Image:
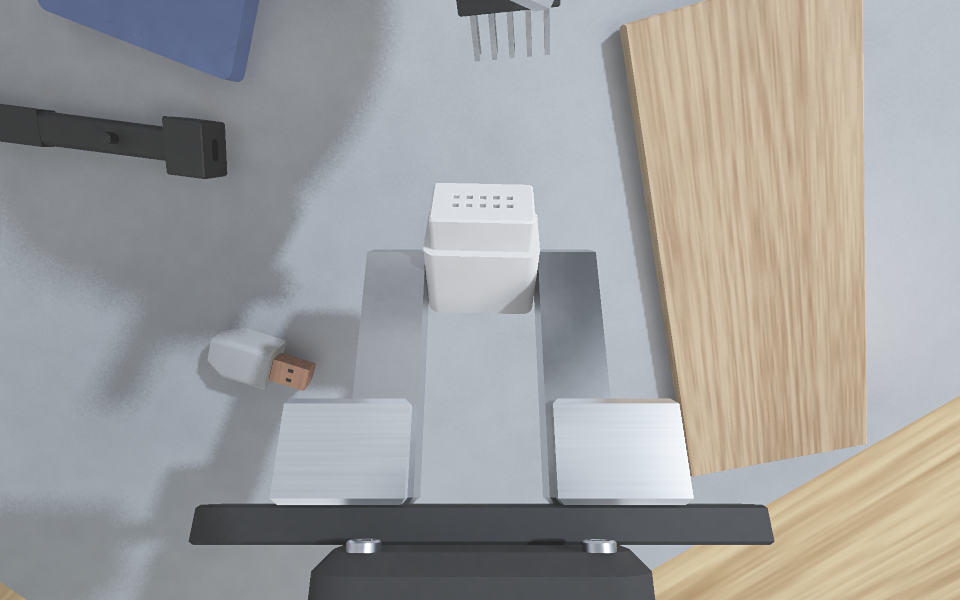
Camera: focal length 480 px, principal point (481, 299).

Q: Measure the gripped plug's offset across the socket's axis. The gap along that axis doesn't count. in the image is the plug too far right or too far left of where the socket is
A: too far right
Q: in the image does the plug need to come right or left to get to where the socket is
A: left
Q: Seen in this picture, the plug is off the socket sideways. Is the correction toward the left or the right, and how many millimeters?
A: Toward the left, 4.1 mm
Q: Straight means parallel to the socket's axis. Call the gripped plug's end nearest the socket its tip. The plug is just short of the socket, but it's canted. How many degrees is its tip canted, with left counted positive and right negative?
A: -6.9°
